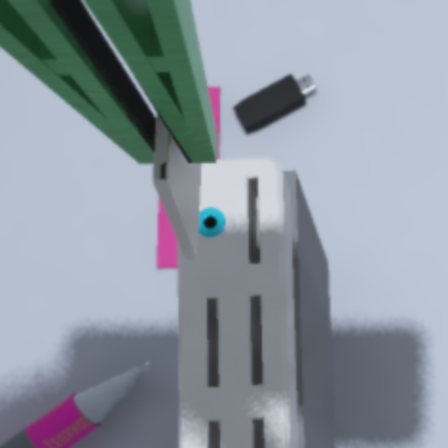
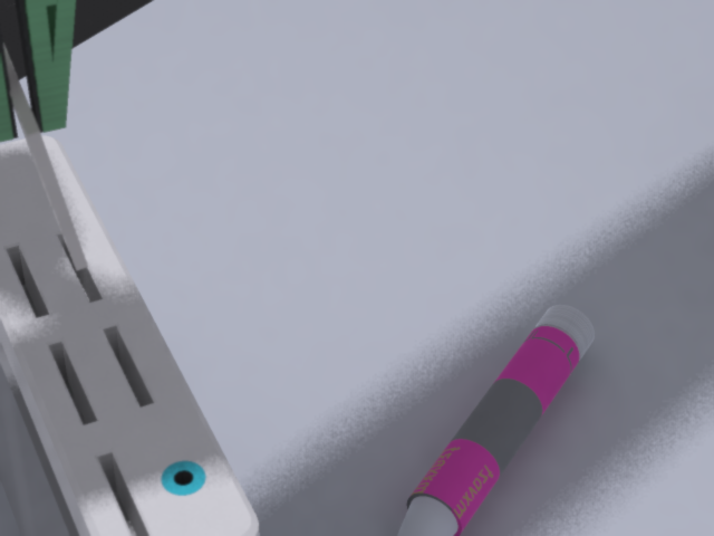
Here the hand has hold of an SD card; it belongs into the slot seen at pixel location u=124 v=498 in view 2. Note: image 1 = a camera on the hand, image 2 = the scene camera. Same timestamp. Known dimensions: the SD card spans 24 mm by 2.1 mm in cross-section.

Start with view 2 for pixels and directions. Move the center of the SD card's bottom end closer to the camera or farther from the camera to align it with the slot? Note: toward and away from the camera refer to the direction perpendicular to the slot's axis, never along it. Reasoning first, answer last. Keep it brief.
View 2: lower end at [64, 223], slot at [124, 498]
View 1: lower end at [194, 201], slot at [253, 219]
Let g be the gap along the axis, d the offset away from view 2's camera, and s the offset to the right in view 2
s ≈ -4.1 mm
In view 2 it looks 48.7 mm out along the axis: 0.63 g + 0.77 d + 0.01 s = 48.7
In view 1 it looks 8.5 mm out along the axis: 0.4 g - 0.69 d + 0.6 s = 8.5
Solving: g = 56.6 mm, d = 17.0 mm
Answer: closer
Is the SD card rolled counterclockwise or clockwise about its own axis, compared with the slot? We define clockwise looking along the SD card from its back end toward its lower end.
clockwise
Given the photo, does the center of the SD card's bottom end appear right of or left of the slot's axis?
left
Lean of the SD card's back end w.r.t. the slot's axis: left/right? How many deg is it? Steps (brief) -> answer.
Lower end at [64, 223]
30 mm back along its center line: [18, 96]
If it were straight, that would be at [43, 81]
The difference has a component of 27.5 px left
At about 6.36 px/mm, that's 27.5 / 6.36 = 4.3 mm
Its back end leans asin(4.3 / 30) = 8° that way, so its lower end points right
Answer: left, 8°
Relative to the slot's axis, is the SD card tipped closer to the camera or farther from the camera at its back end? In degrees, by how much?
closer, 5°
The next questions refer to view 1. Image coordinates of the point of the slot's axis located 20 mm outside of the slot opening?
[235, 191]
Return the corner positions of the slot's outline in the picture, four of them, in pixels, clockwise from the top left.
[246, 177], [257, 176], [259, 262], [248, 263]
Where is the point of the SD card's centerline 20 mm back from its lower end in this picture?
[177, 147]
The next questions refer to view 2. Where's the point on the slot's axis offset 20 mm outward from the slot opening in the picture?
[115, 429]
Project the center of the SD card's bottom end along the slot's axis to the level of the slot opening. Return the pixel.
[94, 437]
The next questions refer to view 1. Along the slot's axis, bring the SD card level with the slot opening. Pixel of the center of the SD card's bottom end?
[256, 279]
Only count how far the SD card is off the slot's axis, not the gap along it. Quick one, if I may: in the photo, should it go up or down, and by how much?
Up, 17.1 mm
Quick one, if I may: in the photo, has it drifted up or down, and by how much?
Down, 17.1 mm
